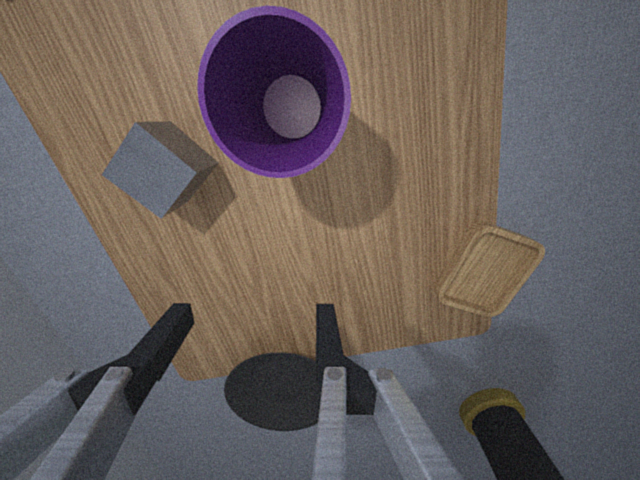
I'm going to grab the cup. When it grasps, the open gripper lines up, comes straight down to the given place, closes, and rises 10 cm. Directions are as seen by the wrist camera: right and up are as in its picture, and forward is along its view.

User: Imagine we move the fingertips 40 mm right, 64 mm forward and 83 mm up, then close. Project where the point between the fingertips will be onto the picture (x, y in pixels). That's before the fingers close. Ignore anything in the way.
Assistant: (335, 166)

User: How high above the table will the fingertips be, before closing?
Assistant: 92 mm

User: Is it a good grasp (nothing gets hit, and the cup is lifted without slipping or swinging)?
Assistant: No
